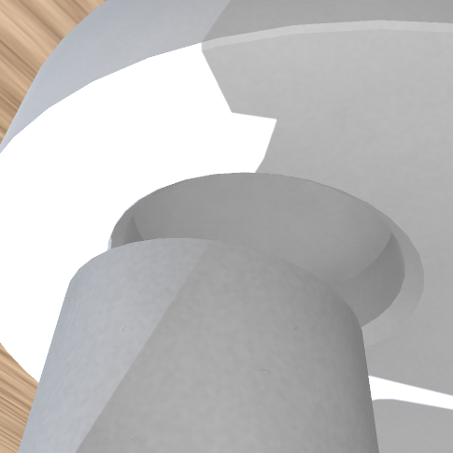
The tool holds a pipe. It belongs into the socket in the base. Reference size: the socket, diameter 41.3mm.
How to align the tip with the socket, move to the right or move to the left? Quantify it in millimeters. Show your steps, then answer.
Tip at (204, 332), socket at (253, 280)
Gap along the axis ≈ 11.2 mm
Pushed straight in, it lands at (210, 265)
Its miss has a component of 44.2 px to the left
Scale that way ≈ 6.84 px/mm
Offset = 44.2 / 6.84 = 6.5 mm
Answer: right, 6.5 mm
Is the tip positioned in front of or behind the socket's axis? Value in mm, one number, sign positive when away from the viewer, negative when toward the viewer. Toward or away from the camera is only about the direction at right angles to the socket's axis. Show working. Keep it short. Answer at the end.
Tip at (204, 332), socket at (253, 280)
Gap along the axis ≈ 11.2 mm
Pushed straight in, it lands at (210, 265)
Its miss has a component of 9.9 px toward the viewer
Scale that way ≈ 4.04 px/mm
Offset = 9.9 / 4.04 = 2.5 mm
Answer: -2.5
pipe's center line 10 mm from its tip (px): (198, 405)
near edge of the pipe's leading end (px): (204, 239)
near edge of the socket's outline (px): (262, 184)
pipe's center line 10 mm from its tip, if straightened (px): (198, 405)
